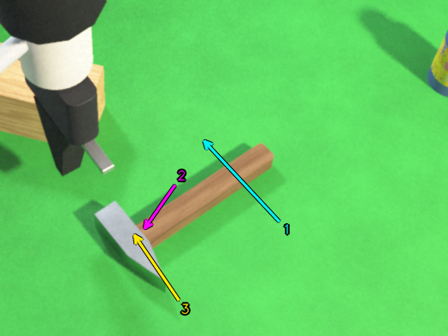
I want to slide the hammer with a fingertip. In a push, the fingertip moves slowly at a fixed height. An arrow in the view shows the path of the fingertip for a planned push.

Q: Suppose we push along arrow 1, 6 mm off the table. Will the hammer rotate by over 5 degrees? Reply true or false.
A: true
